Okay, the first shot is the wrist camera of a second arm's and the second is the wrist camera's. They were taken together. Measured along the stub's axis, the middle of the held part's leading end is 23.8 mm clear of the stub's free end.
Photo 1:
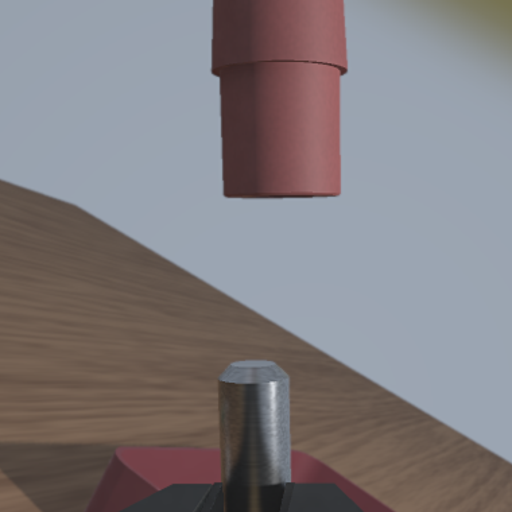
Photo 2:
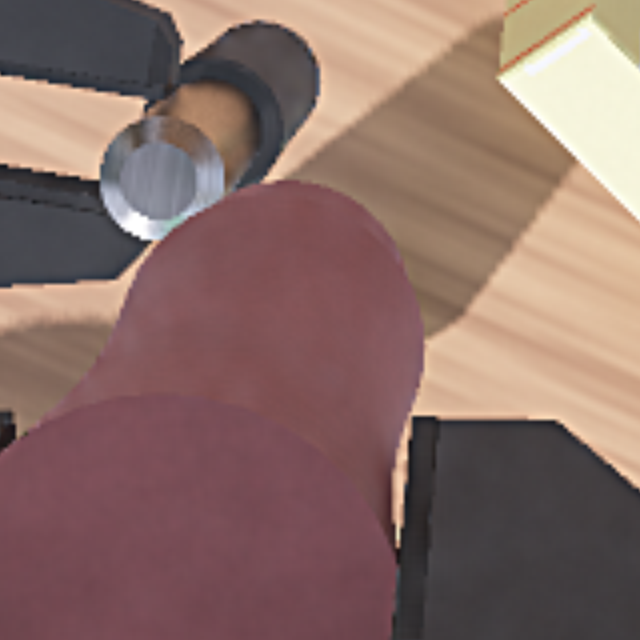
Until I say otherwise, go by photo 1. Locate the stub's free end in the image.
x=252, y=363

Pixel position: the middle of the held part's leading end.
x=282, y=196

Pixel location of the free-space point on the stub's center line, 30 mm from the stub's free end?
x=247, y=148

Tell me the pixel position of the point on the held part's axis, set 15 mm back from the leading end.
x=280, y=94

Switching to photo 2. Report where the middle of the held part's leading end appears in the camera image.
x=287, y=302

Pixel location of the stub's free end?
x=159, y=181

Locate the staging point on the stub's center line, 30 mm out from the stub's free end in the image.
x=108, y=231

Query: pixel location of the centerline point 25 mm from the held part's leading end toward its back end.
x=263, y=366

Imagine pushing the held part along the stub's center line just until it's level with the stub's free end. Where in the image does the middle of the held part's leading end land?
x=308, y=254

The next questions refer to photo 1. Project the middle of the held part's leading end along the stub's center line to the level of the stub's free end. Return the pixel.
x=285, y=350

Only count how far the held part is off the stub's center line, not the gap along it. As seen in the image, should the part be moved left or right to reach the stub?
Left

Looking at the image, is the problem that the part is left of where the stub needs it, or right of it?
It's right of it.

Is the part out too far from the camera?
Yes

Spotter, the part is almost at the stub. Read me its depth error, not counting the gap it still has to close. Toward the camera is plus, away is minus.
-13 mm

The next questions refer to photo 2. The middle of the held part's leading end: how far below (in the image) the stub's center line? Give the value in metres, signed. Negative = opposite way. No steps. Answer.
0.006

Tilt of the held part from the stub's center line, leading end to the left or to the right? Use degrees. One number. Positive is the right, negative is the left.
-1
